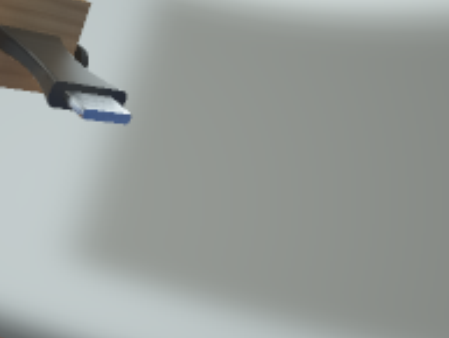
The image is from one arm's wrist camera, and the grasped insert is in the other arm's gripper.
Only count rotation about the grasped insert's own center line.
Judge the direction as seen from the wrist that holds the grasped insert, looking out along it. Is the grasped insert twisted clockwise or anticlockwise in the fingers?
Clockwise

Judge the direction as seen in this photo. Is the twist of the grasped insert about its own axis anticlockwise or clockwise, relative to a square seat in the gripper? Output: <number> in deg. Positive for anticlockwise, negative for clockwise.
19
